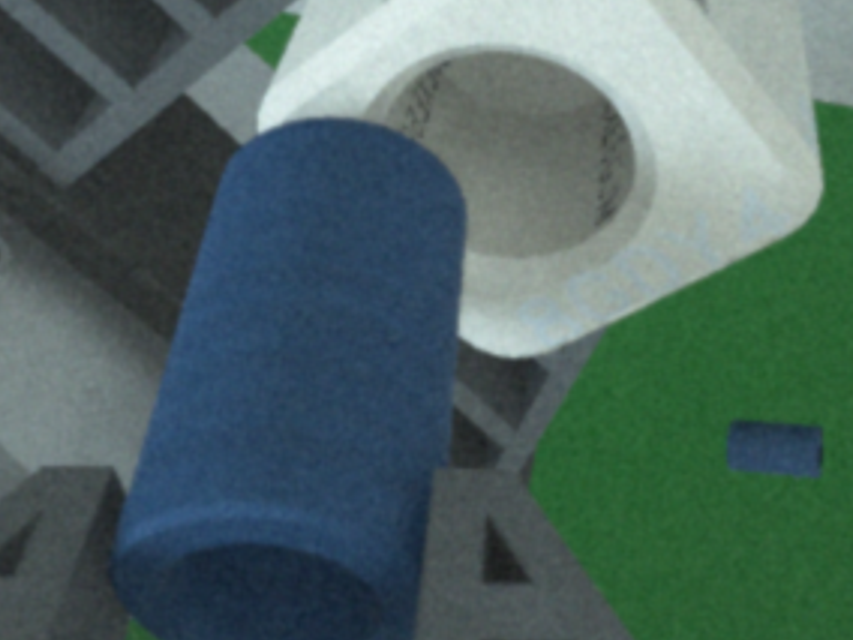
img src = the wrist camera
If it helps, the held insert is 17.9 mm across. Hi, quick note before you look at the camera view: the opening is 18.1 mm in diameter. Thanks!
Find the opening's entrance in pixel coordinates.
(503, 174)
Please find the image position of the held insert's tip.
(343, 214)
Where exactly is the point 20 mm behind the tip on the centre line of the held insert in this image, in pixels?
(301, 441)
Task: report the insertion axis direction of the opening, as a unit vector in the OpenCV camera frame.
[0.14, -0.65, 0.75]
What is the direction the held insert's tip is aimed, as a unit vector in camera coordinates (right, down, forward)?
[0.06, -0.70, 0.71]
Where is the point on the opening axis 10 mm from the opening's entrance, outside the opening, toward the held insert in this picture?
(486, 269)
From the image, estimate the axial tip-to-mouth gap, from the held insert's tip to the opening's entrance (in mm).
1.5
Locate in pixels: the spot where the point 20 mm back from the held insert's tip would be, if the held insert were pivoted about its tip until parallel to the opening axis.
(274, 426)
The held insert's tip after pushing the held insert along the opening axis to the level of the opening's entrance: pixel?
(347, 201)
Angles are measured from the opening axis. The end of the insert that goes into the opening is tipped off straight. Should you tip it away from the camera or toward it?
away
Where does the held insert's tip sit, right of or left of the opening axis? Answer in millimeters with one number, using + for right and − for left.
-10.2
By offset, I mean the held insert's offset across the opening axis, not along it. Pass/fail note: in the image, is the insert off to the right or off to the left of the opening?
Off to the left
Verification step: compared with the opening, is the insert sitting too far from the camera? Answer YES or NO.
YES
